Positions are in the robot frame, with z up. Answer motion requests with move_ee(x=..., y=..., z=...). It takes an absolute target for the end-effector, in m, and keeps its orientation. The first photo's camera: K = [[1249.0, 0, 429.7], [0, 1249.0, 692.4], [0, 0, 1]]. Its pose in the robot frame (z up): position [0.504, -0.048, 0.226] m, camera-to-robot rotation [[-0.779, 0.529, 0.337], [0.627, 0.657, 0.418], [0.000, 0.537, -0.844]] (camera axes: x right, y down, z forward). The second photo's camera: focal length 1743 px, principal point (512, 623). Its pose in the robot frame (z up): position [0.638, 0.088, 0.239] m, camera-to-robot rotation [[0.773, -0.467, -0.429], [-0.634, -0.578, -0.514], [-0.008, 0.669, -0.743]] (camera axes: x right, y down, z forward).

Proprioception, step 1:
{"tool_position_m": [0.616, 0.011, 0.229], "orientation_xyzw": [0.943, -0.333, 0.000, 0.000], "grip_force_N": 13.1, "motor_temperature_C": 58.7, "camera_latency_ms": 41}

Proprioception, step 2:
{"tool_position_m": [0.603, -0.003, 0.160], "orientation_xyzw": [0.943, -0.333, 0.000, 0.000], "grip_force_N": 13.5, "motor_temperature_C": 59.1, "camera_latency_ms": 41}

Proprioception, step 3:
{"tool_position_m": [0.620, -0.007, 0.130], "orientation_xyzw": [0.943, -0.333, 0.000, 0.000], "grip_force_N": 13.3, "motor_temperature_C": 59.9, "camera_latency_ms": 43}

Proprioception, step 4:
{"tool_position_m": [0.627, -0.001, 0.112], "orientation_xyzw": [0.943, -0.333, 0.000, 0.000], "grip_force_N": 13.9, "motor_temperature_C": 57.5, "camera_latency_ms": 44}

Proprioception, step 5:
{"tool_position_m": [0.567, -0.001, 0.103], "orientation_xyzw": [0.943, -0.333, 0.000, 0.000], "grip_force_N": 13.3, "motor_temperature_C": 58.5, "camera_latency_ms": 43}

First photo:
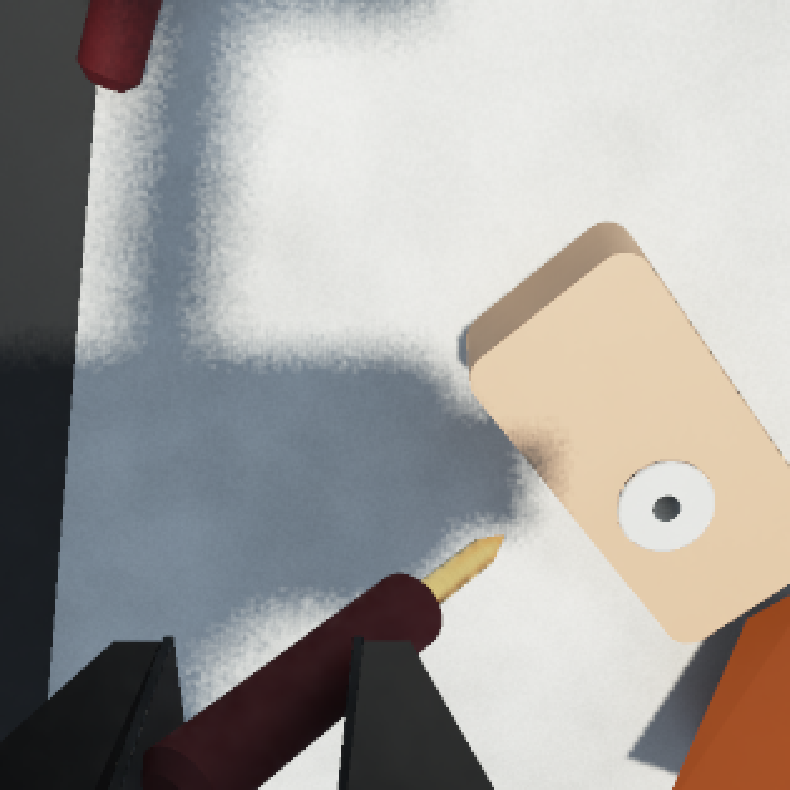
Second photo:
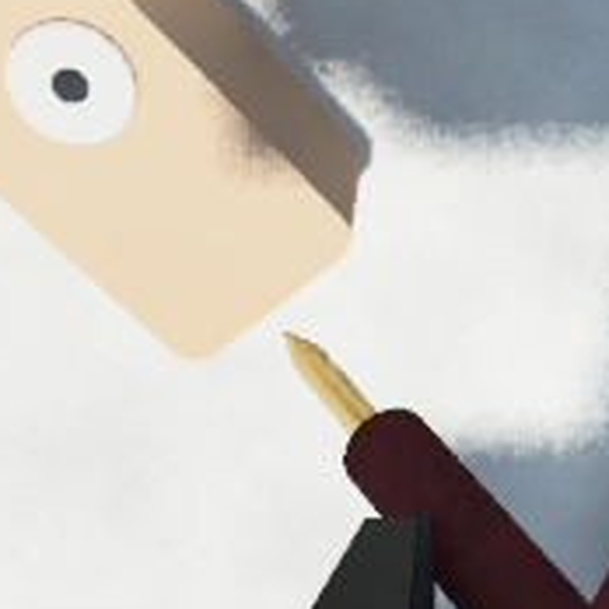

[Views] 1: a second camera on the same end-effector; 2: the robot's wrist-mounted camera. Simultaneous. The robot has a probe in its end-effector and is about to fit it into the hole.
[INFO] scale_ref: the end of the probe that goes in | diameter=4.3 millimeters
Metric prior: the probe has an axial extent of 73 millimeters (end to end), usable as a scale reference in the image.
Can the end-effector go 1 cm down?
move_ee(x=0.567, y=-0.001, z=0.093)

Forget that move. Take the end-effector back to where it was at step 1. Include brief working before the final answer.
Now at [0.567, -0.001, 0.103]
Move by [0.049, 0.012, 0.126]
x: 0.567 + 0.049 = 0.616
y: -0.001 + 0.012 = 0.011
z: 0.103 + 0.126 = 0.229
Answer: move_ee(x=0.616, y=0.011, z=0.229)
